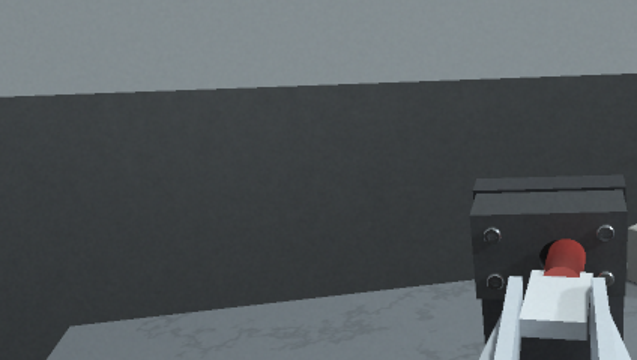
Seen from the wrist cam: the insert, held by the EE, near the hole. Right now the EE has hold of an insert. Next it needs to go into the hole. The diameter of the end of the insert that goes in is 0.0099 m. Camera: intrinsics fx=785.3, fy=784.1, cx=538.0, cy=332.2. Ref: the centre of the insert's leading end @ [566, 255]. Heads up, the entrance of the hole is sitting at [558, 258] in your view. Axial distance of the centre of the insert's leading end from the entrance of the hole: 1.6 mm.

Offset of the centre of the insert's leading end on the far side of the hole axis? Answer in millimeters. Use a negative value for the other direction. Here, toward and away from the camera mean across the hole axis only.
-1
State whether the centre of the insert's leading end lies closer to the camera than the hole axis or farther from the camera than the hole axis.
Closer
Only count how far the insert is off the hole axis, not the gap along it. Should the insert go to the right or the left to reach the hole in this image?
The left
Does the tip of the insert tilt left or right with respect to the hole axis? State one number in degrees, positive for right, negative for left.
5
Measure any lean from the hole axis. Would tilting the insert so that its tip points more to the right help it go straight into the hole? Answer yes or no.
no
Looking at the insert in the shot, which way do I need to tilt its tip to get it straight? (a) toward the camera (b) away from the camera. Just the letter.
b
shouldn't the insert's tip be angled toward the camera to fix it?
no
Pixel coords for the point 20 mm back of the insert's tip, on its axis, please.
[560, 290]
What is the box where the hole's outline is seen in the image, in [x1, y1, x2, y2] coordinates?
[539, 240, 578, 276]
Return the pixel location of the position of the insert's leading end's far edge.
[566, 272]
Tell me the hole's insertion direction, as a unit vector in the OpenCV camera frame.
[0.03, -0.47, 0.88]
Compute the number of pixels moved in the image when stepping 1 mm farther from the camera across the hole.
3.5
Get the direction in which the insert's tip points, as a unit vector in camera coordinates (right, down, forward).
[0.11, -0.50, 0.86]
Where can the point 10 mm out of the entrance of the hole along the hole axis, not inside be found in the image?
[558, 274]
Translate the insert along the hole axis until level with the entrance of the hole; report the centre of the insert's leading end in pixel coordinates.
[566, 253]
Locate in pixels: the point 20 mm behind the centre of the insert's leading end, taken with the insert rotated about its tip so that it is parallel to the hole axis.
[567, 288]
